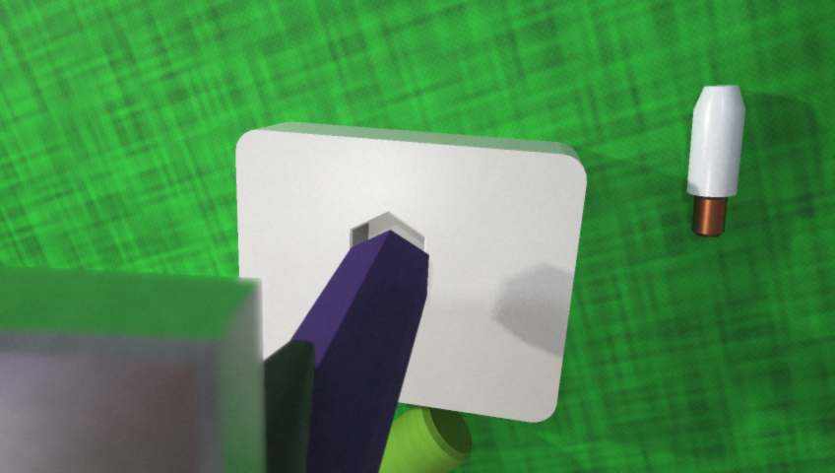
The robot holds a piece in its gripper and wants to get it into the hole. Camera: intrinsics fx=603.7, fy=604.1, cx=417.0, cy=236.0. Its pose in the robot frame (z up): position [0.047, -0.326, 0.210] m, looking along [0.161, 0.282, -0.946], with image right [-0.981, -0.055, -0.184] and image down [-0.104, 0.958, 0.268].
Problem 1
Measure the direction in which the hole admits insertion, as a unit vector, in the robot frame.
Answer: [0.00, 0.00, -1.00]

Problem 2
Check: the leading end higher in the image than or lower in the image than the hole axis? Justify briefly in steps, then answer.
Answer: Leading end at (389, 272), hole at (387, 254)
Gap along the axis ≈ 18.7 mm
Pushed straight in, it lands at (402, 253)
Its miss has a component of 2.4 px toward the top of the picture
Scale that way ≈ 2.97 px/mm
Offset = 2.4 / 2.97 = 0.8 mm
Answer: Higher

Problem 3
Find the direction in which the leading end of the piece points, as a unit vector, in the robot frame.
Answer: [0.05, -0.07, -1.00]

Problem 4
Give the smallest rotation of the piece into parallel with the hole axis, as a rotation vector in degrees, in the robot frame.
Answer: [4, 3, 0]

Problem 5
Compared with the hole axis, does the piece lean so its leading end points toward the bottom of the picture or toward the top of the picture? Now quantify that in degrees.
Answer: Up, 4°

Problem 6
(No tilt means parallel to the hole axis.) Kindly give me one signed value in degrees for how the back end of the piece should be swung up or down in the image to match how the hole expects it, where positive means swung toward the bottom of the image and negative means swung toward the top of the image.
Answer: -4°

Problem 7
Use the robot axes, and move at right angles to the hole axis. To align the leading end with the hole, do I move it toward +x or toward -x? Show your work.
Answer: Move to the right ≈ -5.1 mm, along [-1.00, -0.06, 0.00]
Move toward the bottom of the picture ≈ 0.8 mm, along [-0.06, 1.00, 0.00]
x: -5.1 × -1.0 + 0.8 × -0.06 = 5.1 mm
Answer: +x

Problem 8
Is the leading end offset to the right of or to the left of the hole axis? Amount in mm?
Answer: Right, 5.1 mm

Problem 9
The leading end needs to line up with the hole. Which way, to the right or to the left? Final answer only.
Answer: Left

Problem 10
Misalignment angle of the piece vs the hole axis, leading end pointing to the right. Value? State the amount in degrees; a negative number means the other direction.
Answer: -3

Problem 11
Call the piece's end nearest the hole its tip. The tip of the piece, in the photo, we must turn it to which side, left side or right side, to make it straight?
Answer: right

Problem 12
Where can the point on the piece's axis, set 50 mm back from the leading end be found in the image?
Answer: (347, 365)

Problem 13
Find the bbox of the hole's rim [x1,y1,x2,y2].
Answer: [351, 215, 424, 292]

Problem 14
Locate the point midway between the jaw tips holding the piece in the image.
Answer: (301, 437)

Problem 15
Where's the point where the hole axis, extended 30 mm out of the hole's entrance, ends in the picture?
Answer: (361, 287)

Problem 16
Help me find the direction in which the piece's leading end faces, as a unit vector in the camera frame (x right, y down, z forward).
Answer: [0.13, -0.34, 0.93]

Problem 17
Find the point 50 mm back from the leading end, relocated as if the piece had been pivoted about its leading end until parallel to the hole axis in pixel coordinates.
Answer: (335, 348)

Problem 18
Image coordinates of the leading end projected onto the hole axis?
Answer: (372, 273)

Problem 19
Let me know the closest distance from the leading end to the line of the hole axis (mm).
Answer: 5.2 mm
